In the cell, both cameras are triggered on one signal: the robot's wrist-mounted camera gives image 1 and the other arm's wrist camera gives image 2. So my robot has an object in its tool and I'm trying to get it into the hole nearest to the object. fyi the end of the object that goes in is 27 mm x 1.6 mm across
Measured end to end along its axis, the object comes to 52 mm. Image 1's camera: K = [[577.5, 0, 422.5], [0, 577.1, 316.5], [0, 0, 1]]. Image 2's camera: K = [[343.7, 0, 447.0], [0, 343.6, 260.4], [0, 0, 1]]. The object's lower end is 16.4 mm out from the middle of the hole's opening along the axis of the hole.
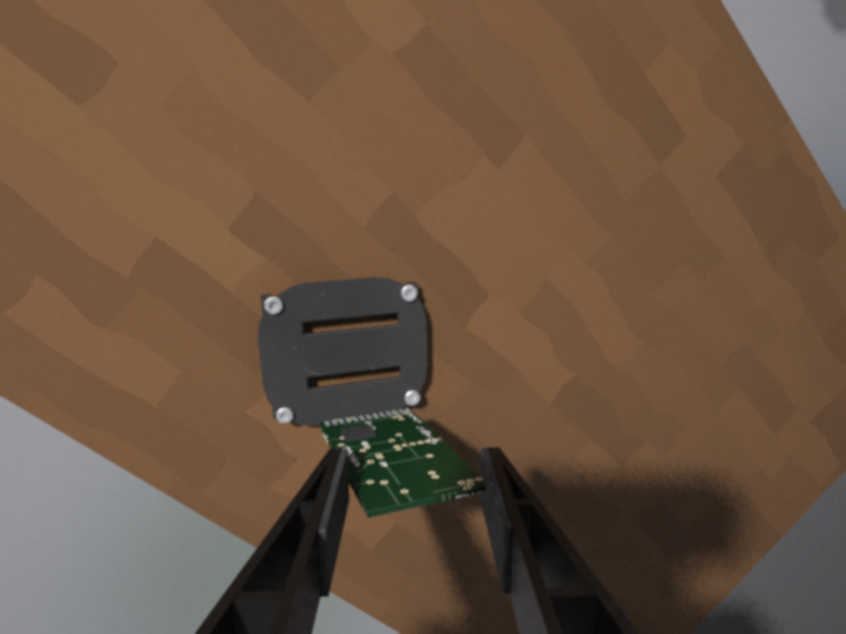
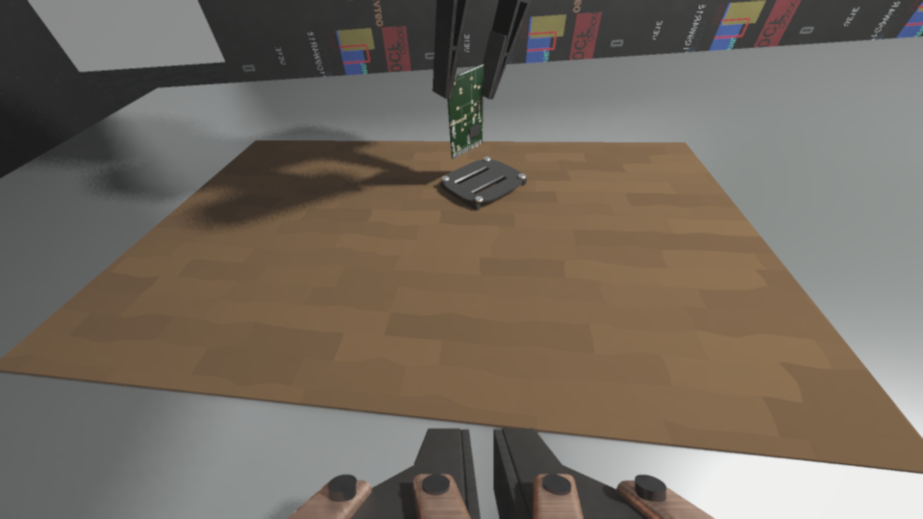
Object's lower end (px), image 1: x=365, y=417
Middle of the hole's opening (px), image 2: x=472, y=175
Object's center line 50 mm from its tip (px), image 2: x=465, y=76
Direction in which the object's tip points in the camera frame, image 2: [0.07, 0.62, 0.78]
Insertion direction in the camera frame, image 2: [0.05, 0.72, 0.70]
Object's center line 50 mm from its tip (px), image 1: x=426, y=495
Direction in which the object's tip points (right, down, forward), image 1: [-0.35, -0.17, 0.92]
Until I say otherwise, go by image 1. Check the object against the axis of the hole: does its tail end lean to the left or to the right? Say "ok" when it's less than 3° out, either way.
Right
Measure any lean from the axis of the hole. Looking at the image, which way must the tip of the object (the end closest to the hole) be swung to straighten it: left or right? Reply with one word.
right
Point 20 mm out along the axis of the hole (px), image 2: x=472, y=148
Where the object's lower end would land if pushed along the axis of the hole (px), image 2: x=467, y=172
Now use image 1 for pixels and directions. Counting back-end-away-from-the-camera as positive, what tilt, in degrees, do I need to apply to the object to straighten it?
3.2 degrees
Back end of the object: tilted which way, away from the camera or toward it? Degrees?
Toward the camera, 3.2°
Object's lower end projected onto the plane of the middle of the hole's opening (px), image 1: x=356, y=395
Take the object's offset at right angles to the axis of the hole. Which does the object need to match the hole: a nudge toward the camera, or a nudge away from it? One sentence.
It needs a nudge toward the camera.
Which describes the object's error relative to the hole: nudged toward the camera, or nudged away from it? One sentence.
It's nudged away from the camera.
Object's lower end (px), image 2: x=467, y=151
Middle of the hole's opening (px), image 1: x=355, y=378
